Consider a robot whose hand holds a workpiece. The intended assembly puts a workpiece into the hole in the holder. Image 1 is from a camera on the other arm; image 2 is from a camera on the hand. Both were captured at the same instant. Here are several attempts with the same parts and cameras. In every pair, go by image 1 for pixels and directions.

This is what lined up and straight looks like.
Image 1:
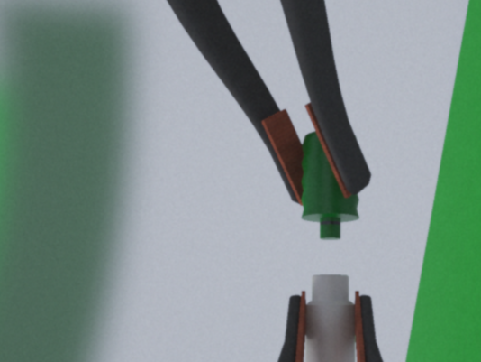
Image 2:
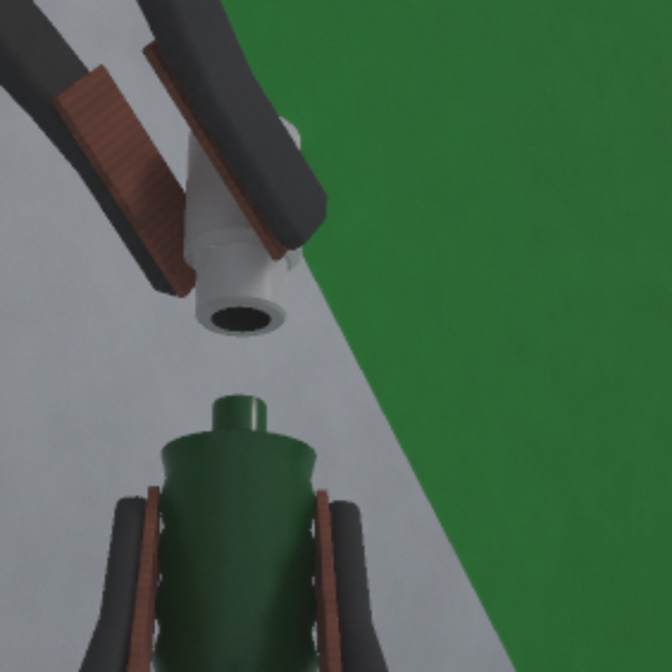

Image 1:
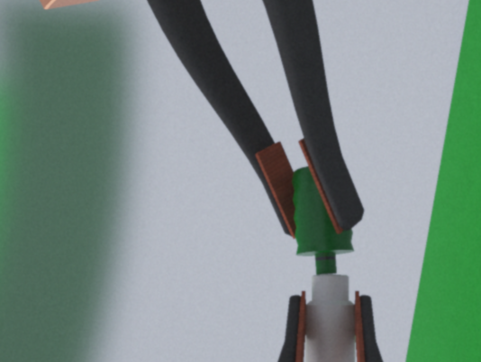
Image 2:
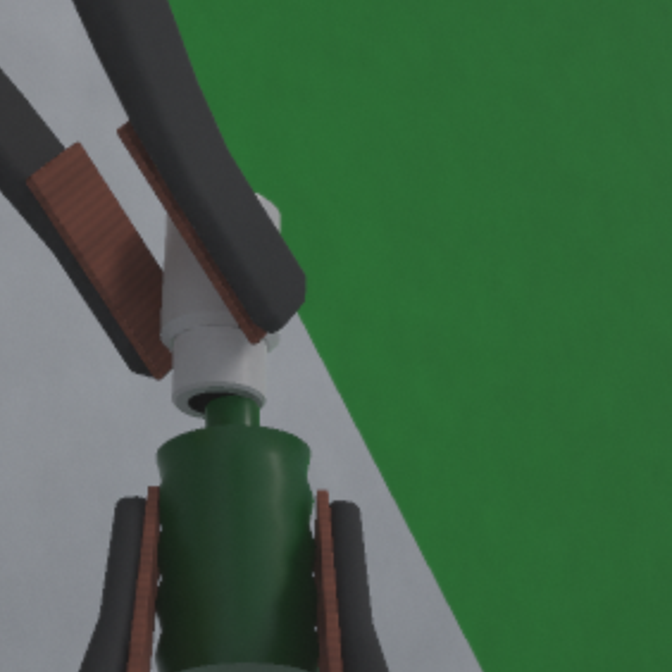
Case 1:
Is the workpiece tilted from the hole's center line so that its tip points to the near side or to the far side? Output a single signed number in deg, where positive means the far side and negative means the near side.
0.4

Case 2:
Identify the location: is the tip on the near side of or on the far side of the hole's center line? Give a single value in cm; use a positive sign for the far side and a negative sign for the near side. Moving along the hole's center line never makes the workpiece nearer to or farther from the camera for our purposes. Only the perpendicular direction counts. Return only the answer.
0.1
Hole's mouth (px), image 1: x=330, y=275

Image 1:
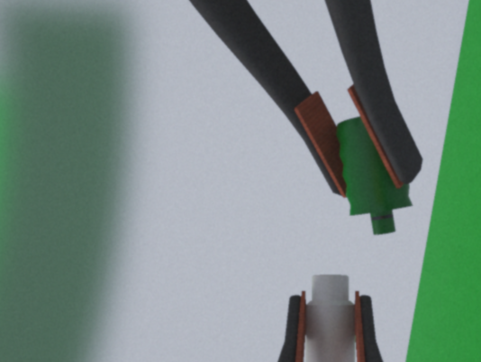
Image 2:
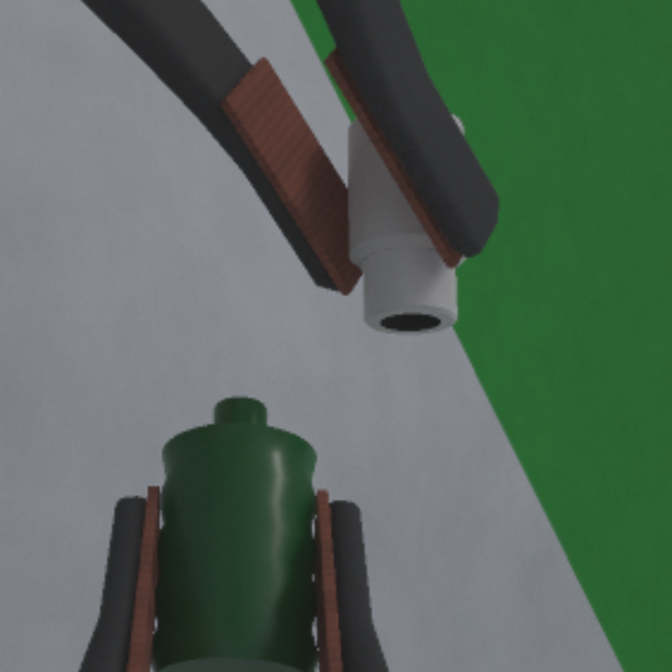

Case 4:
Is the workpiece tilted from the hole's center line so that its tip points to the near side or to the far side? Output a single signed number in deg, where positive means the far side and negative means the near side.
11.1

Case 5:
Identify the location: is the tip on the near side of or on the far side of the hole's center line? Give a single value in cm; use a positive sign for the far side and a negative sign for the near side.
-1.1
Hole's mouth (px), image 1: x=330, y=275

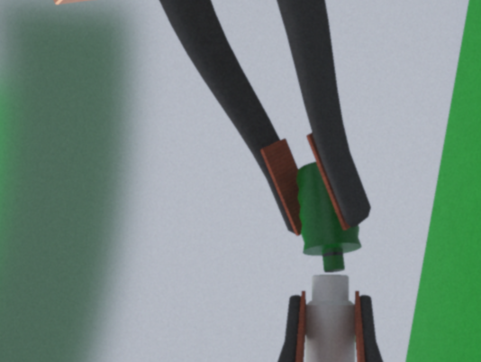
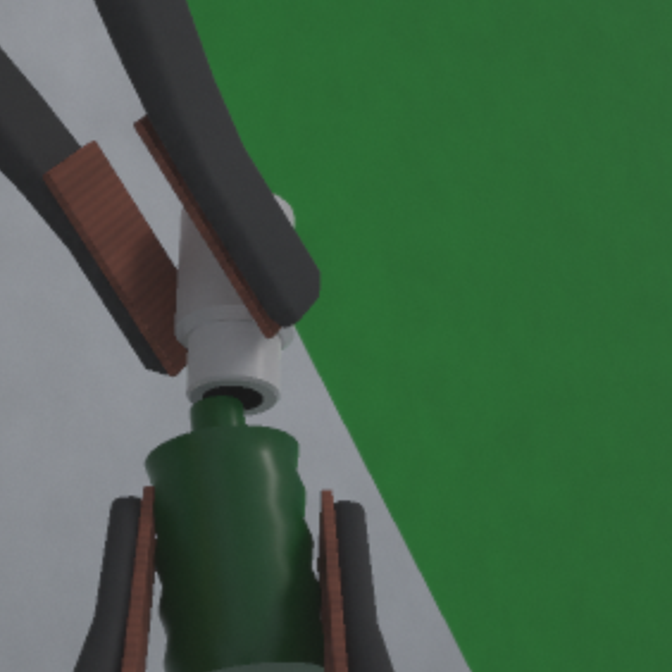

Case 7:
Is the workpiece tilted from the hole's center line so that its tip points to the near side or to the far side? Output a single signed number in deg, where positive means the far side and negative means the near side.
-5.5

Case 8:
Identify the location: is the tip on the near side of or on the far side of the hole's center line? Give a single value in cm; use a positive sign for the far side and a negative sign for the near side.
-0.1
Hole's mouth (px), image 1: x=330, y=275
